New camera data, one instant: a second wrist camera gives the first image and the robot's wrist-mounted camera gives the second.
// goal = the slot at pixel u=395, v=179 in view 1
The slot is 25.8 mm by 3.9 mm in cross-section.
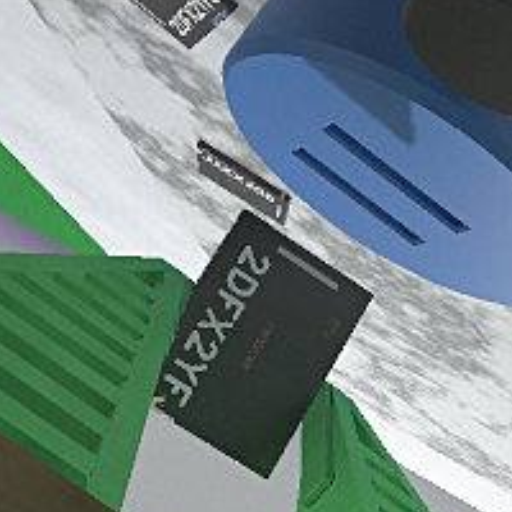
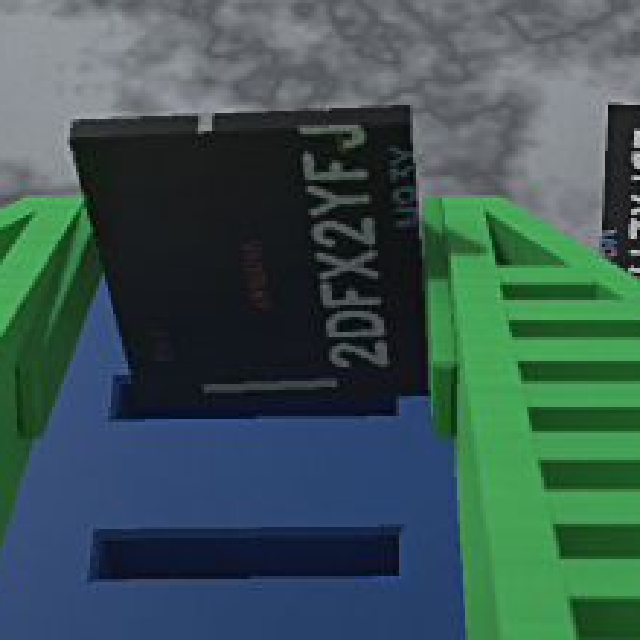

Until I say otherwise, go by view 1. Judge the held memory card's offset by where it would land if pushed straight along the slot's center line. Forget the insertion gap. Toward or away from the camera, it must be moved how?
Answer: Toward the camera

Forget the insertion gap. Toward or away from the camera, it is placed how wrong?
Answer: Too far away from the camera

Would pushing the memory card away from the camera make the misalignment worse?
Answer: Yes

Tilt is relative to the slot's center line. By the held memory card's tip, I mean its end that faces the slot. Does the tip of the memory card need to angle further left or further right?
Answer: Further right

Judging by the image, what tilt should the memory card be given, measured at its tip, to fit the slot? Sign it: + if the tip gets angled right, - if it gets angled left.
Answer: 2°

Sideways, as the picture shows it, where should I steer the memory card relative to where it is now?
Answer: Further right

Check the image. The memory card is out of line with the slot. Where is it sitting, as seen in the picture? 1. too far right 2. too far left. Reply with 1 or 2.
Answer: 2

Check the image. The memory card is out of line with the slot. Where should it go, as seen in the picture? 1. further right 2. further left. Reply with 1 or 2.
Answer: 1
